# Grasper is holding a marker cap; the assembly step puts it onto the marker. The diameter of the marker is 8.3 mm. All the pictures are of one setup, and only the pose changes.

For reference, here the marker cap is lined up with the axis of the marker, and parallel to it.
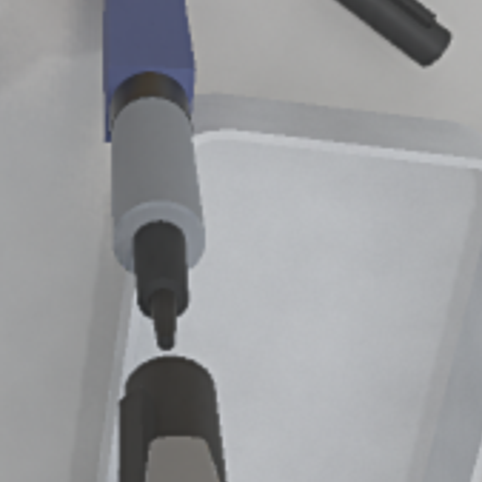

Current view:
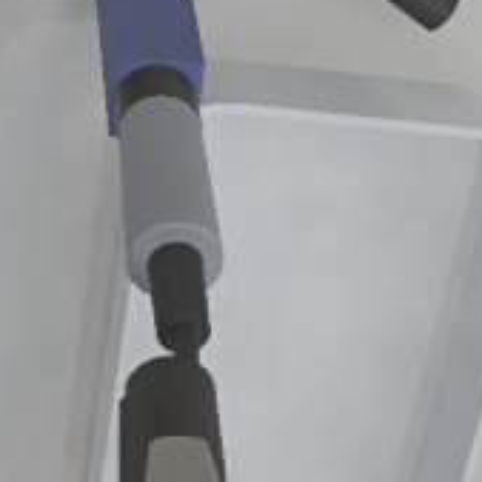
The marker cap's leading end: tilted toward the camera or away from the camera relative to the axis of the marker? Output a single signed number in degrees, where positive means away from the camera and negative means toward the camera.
4
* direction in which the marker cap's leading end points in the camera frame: [0.00, -0.49, 0.87]

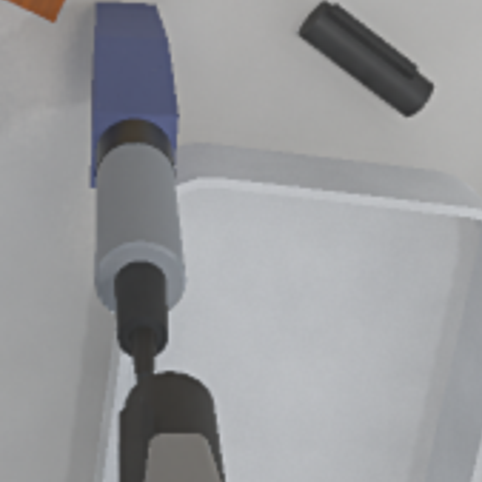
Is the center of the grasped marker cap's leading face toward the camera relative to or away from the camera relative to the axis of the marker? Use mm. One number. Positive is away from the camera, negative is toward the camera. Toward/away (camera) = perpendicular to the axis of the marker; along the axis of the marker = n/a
-2.9
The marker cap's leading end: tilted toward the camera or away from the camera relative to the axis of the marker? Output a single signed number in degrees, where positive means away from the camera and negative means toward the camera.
3
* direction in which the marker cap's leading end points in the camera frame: [0.00, -0.41, 0.91]

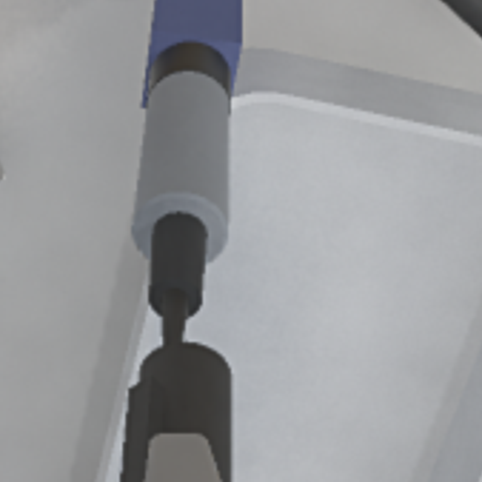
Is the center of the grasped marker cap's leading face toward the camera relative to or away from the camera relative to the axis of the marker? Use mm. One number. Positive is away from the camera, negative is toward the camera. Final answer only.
-1.2
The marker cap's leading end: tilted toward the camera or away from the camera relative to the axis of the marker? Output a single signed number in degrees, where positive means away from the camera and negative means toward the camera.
-1
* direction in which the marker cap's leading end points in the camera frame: [0.08, -0.57, 0.82]

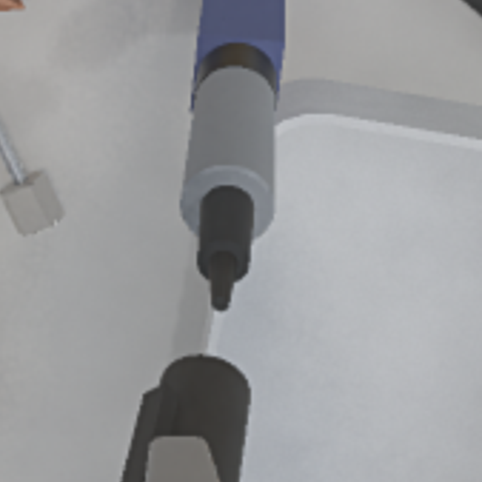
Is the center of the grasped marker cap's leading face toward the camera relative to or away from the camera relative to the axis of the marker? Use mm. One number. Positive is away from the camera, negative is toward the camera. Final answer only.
4.9
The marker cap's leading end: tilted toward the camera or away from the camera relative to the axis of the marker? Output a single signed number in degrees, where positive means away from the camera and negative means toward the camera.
-1
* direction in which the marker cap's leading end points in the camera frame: [0.19, -0.50, 0.84]
